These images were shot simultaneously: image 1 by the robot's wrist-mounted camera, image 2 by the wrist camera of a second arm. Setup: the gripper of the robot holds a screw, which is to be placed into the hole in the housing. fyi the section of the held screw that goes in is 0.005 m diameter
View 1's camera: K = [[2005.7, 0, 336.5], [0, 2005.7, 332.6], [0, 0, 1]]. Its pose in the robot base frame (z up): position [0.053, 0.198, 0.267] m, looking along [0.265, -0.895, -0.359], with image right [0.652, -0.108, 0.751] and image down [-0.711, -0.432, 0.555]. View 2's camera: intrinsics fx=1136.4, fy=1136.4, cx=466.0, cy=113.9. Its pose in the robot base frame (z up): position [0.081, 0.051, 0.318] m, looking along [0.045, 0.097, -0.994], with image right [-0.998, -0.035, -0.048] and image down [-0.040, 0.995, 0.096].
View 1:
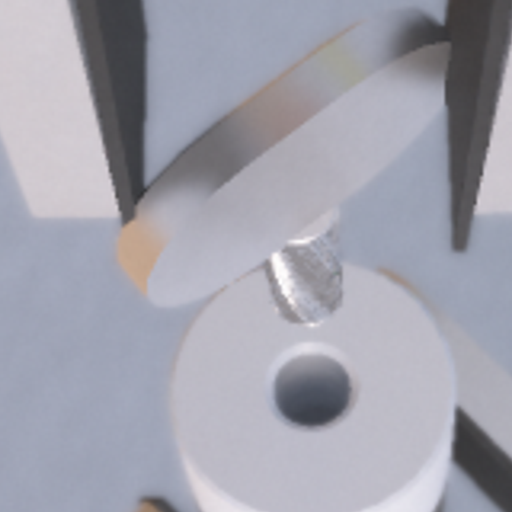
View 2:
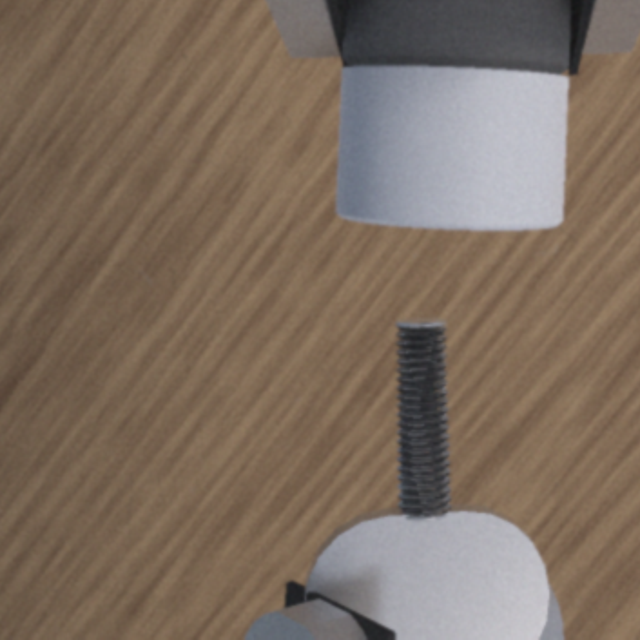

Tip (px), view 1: [306, 293]
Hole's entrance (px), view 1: [311, 386]
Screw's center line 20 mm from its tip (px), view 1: [294, 187]
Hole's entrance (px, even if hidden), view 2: [449, 219]
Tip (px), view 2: [421, 320]
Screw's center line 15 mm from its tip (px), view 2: [424, 487]
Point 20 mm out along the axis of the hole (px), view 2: [440, 442]
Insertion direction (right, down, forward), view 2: [0.04, -1.00, 0.02]
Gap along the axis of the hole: 9.5 mm
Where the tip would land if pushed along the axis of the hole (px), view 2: [425, 216]
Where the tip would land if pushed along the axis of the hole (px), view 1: [311, 344]
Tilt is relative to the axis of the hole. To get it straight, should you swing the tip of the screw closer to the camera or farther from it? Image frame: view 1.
closer
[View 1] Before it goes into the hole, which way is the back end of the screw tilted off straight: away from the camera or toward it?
The back end is tilted 5° toward the camera.
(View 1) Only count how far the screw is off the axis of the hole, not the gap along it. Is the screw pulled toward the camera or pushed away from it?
pushed
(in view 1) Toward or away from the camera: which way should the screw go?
Toward the camera
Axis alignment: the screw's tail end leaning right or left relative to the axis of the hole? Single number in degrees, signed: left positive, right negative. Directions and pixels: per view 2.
-4
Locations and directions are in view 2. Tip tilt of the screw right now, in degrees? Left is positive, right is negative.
+4°
